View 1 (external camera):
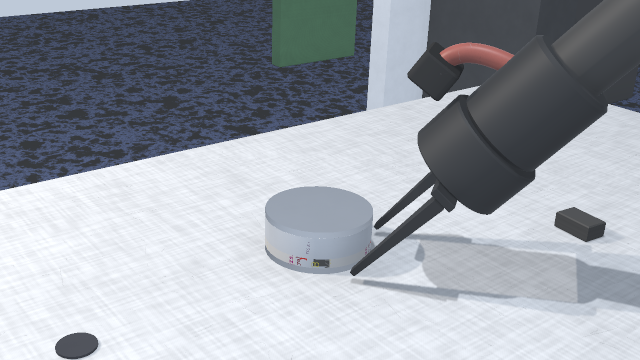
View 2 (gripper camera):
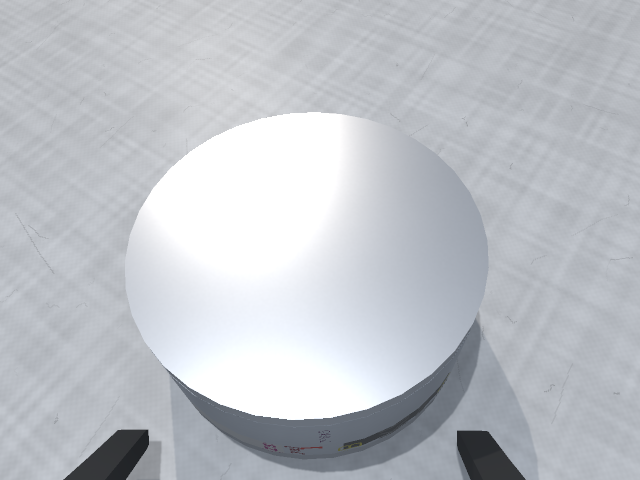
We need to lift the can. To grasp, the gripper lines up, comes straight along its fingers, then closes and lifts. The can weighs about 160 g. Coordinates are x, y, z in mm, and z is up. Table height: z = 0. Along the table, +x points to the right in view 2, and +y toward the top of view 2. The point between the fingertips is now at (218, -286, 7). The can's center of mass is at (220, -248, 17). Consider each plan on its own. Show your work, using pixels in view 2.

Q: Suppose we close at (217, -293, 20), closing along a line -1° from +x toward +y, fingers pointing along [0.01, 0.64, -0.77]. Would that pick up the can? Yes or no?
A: Open fingertips: (122, 454) and (468, 456)
Their height above the table: 20 mm
Way in: clear.
Between the pads: nothing. They close 2 mm to the side of it.
Answer: No

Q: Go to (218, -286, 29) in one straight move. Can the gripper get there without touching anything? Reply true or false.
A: Path of the gripper's tip: (301, 437) to (294, 410)
Height above the table: 7 mm to 29 mm
Nothing is in the way.
Answer: true
